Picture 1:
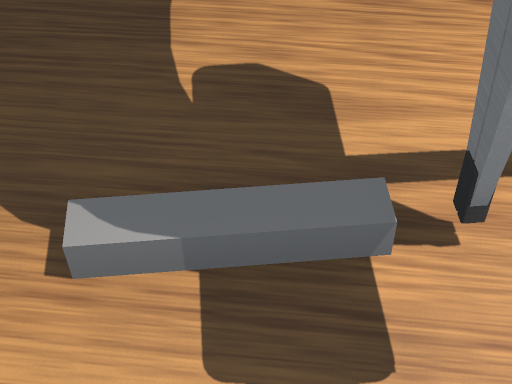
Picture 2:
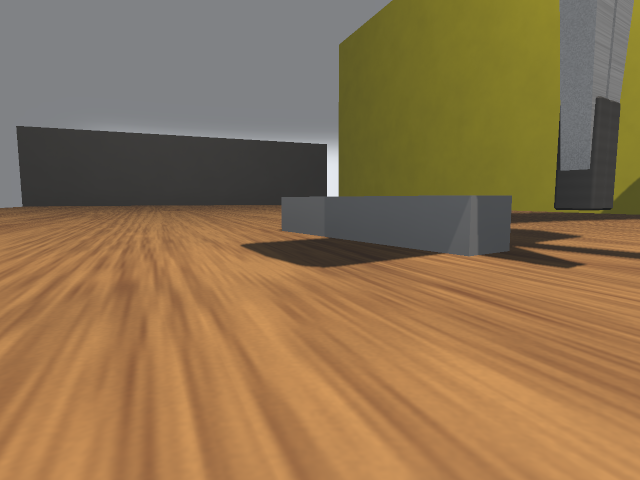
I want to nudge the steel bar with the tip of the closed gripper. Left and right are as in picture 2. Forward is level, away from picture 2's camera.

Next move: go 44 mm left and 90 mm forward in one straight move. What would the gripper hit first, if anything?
The steel bar
